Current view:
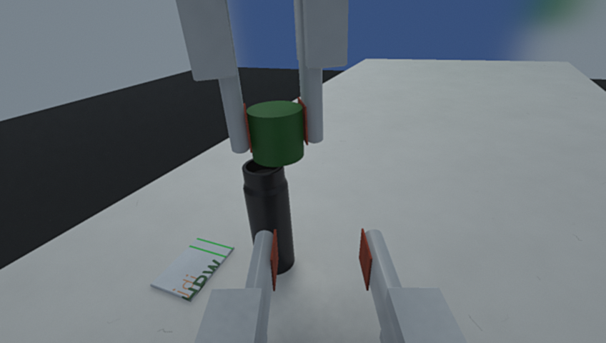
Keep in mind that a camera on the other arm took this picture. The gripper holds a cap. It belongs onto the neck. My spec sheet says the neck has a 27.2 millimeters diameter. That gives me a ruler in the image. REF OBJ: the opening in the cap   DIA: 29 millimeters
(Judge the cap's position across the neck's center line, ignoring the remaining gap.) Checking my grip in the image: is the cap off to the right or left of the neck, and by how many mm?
Right, 10.7 mm
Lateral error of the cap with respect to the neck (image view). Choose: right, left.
Right
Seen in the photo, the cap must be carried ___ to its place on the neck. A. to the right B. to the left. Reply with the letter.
B
